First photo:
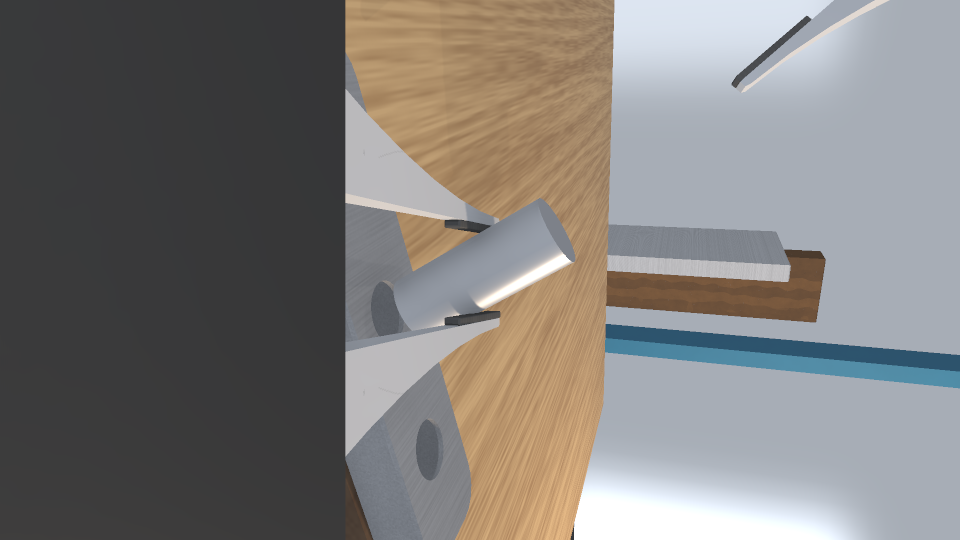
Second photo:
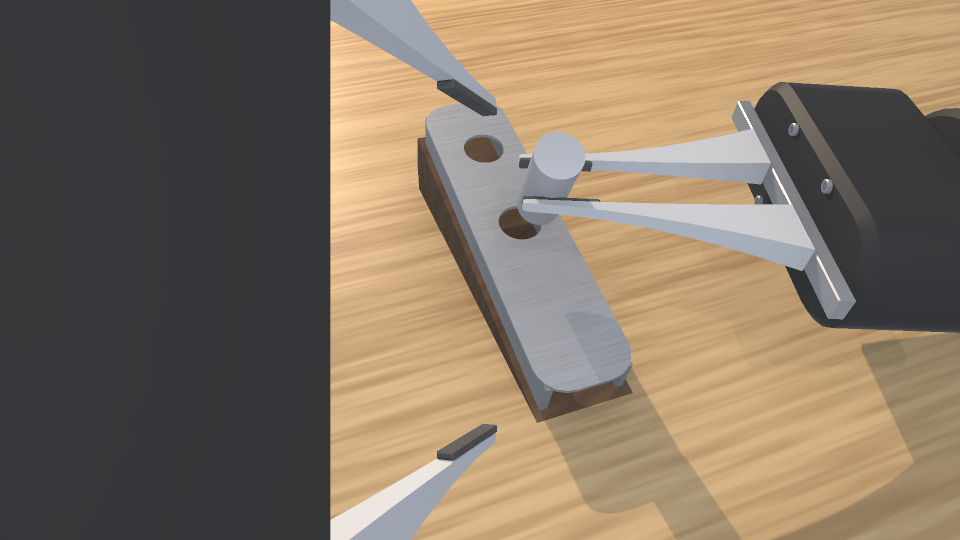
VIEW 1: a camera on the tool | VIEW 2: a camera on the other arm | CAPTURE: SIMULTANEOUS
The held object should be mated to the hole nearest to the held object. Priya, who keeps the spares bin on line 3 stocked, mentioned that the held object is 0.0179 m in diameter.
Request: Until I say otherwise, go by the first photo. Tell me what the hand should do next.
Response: Tilt the held object's rear end 19° down in the image, pivoting on its tip. Shift the held object 6 mm farther from the camera. Then guide it straight in.
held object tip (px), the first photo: (414,308)
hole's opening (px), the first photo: (388,311)
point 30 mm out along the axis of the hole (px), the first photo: (485,299)
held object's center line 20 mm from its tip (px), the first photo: (476,274)
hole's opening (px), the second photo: (520,222)
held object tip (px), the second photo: (538,204)
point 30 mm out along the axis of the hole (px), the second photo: (529,171)
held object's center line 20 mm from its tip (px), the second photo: (547,184)
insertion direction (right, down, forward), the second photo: [-0.08, 0.58, 0.81]
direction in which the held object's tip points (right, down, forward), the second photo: [-0.08, 0.28, 0.96]
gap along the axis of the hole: 12 mm
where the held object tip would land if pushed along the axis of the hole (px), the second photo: (534,222)
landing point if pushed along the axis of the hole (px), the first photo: (377,313)
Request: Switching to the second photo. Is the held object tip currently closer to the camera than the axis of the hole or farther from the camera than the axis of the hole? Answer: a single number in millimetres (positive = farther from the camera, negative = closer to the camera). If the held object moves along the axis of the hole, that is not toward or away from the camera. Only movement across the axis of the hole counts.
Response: 1
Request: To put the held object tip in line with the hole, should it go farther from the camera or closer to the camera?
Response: closer
